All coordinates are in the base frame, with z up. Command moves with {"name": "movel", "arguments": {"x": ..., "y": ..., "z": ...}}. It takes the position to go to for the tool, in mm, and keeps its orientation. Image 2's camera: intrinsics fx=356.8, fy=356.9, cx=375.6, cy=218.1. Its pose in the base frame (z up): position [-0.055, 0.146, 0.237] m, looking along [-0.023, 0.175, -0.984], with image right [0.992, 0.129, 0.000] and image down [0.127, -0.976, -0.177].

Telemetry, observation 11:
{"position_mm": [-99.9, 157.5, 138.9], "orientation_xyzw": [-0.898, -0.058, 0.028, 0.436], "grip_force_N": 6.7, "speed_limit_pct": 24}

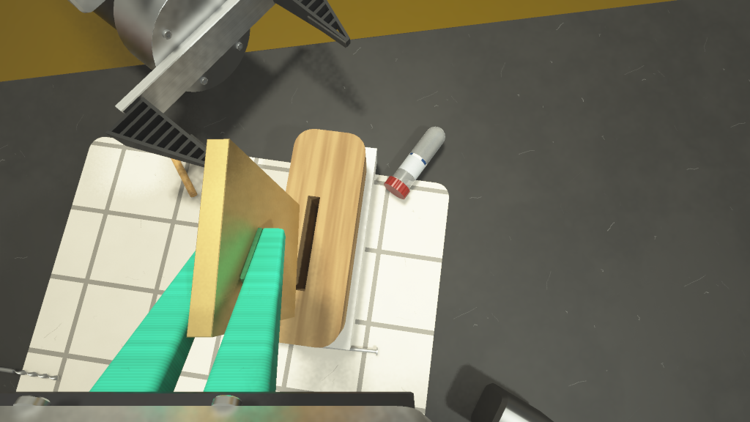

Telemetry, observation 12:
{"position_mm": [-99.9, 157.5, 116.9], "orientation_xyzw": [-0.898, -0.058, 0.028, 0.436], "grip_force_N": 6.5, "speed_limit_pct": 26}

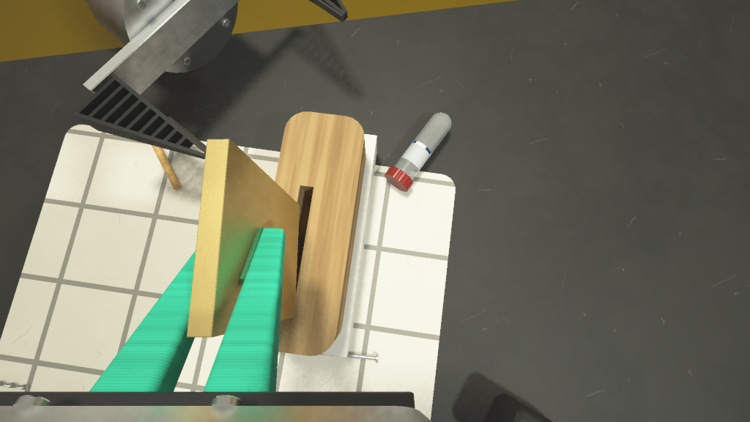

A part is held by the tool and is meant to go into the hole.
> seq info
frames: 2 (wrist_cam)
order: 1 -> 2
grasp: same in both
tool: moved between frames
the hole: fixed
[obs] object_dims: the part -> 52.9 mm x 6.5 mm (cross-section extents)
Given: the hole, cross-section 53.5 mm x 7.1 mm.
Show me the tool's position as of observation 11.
[-99.9, 157.5, 138.9]

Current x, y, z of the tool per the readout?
[-99.9, 157.5, 116.9]

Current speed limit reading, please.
26%

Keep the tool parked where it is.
{"name": "movel", "arguments": {"x": -99.9, "y": 157.5, "z": 116.9}}
